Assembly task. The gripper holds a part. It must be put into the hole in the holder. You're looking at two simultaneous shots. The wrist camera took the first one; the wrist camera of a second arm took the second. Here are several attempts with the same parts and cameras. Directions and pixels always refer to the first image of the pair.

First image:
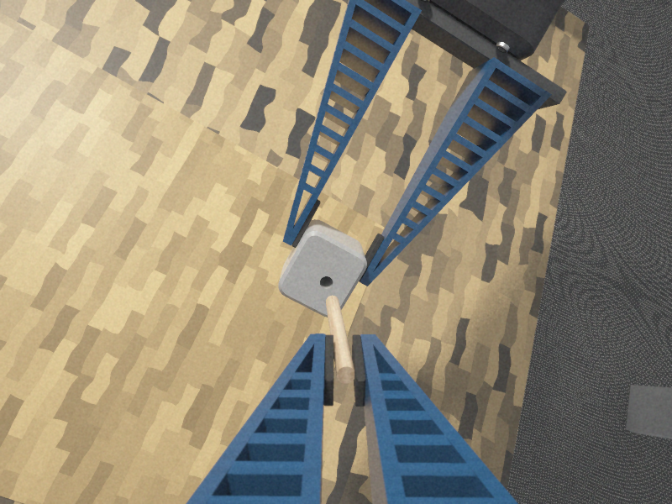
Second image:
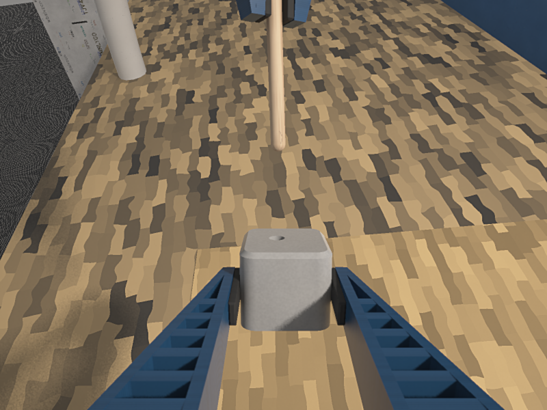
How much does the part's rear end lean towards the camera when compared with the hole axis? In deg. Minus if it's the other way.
1

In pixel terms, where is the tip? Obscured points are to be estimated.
(331, 299)

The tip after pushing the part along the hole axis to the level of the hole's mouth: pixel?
(330, 273)

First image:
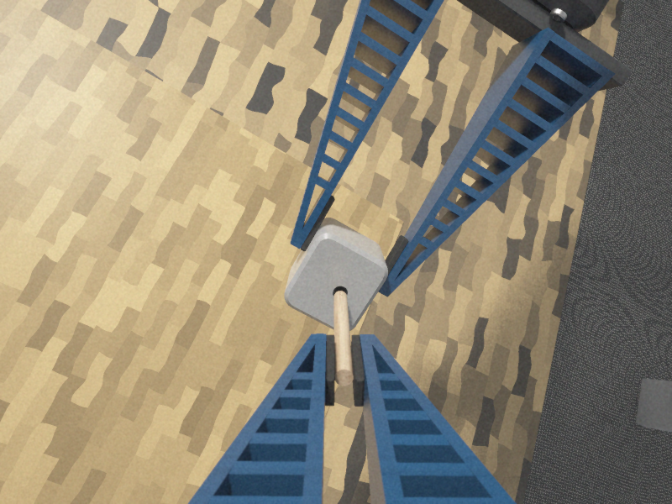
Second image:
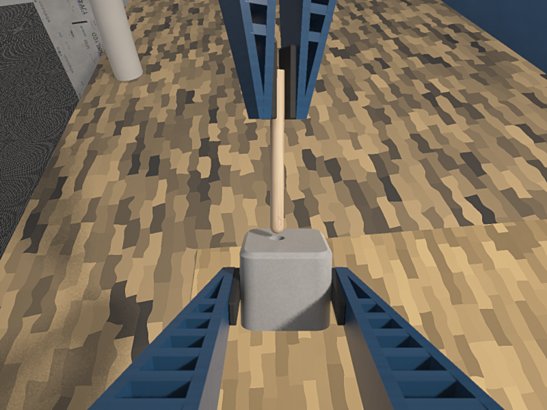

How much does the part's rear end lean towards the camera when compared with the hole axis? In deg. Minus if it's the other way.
0

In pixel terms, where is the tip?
(340, 295)

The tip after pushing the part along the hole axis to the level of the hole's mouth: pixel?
(340, 293)

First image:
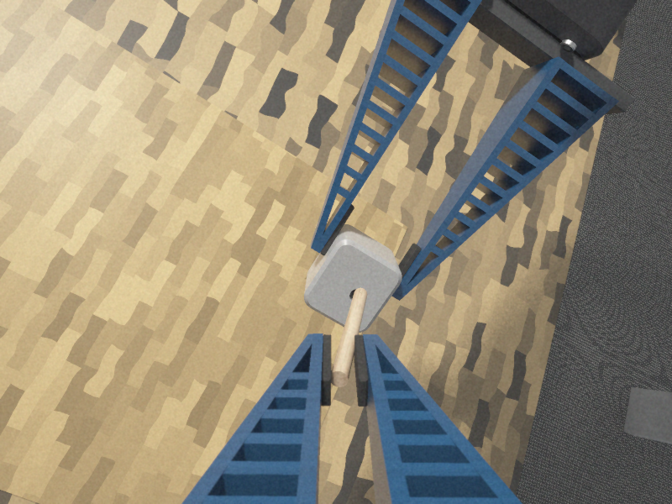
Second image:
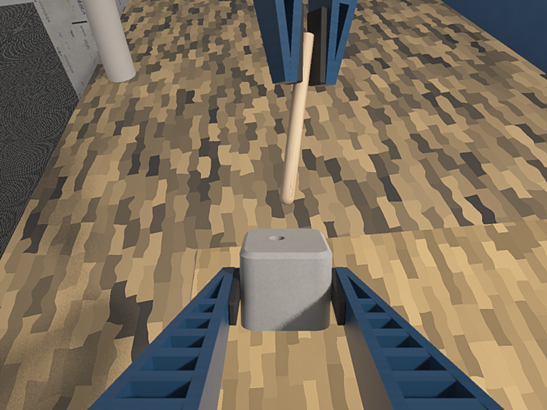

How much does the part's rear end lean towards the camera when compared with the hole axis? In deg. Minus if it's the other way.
-1

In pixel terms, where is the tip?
(361, 291)

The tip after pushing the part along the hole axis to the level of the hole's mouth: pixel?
(359, 278)

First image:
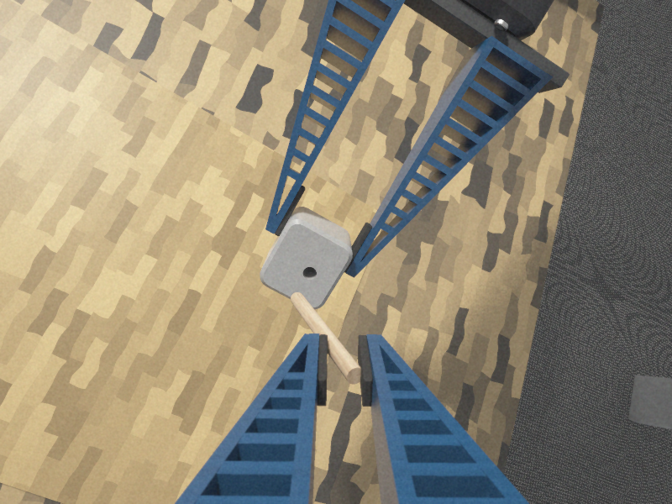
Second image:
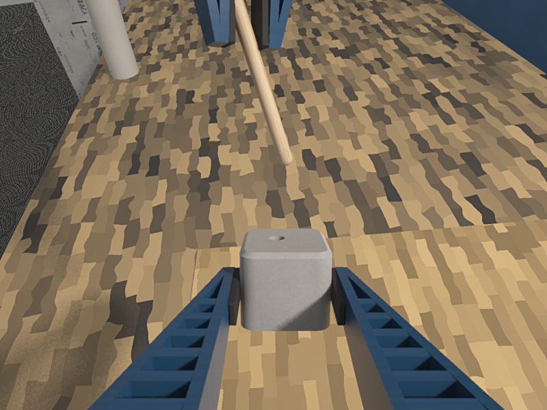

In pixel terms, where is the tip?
(295, 296)

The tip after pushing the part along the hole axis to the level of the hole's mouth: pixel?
(300, 272)
